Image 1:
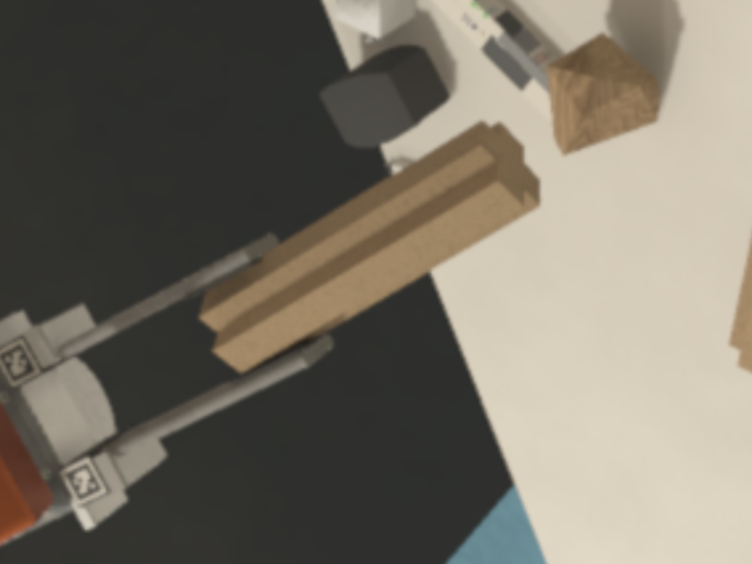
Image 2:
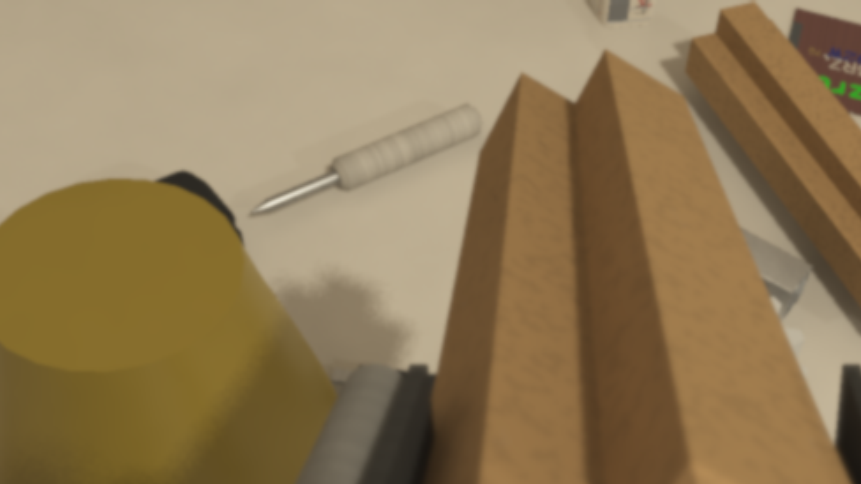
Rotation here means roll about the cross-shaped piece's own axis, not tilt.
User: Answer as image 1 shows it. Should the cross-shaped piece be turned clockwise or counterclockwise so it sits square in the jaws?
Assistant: clockwise
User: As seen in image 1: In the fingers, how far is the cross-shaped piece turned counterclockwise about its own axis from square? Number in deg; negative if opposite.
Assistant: 31
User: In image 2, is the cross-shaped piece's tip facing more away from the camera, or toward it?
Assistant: away
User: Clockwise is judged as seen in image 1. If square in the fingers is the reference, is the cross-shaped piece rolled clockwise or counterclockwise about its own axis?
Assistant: counterclockwise
